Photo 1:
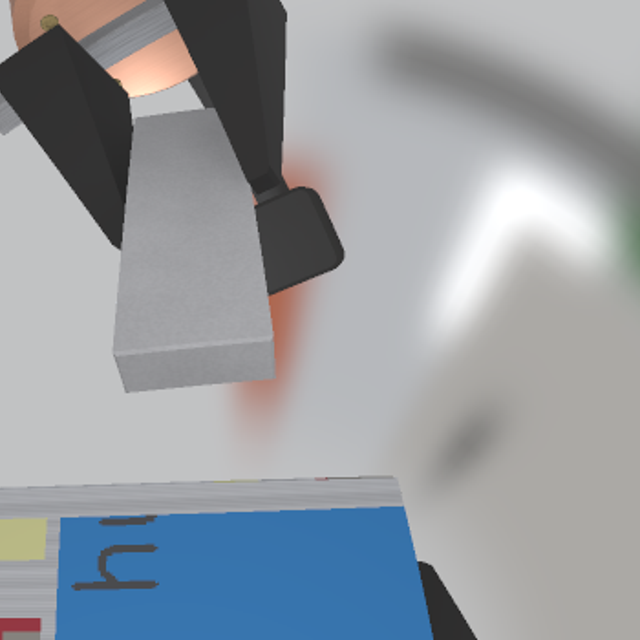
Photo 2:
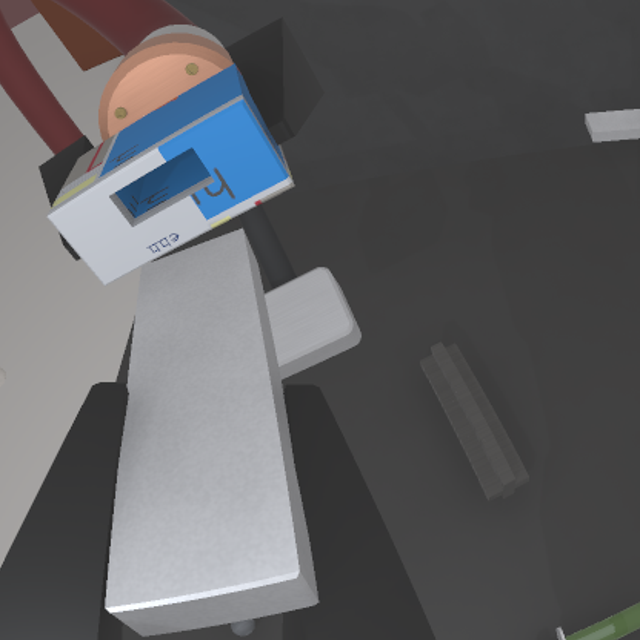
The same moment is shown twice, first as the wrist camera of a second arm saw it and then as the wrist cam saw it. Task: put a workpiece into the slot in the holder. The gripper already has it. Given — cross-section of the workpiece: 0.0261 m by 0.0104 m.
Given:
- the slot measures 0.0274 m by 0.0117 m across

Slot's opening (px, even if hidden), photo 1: [172, 542]
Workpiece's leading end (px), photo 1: [196, 367]
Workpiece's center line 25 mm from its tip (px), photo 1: [193, 272]
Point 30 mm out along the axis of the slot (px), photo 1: [166, 397]
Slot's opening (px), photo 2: [161, 188]
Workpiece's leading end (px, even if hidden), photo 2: [199, 263]
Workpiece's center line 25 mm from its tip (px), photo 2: [202, 325]
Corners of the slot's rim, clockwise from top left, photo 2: [108, 196], [192, 147], [215, 181], [132, 227]
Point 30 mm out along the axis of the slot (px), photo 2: [151, 242]
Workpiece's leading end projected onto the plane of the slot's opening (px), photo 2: [200, 215]
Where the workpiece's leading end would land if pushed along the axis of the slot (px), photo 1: [206, 499]
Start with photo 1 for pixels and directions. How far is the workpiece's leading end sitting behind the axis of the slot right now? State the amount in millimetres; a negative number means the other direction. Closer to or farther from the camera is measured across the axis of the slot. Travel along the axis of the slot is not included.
-12.6
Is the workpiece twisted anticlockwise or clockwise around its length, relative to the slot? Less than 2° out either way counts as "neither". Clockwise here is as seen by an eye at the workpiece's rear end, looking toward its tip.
Clockwise
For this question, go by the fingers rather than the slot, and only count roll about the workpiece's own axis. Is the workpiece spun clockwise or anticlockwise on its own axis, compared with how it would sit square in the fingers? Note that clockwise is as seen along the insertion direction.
Anticlockwise
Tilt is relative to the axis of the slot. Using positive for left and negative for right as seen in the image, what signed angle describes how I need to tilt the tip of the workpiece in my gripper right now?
-2°
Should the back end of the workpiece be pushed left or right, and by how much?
Left, 2°
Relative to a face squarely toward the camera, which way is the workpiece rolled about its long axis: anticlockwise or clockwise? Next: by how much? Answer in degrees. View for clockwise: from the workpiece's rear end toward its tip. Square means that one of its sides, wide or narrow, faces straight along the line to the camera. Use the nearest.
6° clockwise
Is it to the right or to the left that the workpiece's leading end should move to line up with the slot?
Left
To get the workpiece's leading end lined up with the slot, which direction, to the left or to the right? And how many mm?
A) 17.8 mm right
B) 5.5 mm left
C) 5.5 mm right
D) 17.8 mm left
B
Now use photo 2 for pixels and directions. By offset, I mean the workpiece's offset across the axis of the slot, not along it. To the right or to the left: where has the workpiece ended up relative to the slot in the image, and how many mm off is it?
To the right, 11.7 mm
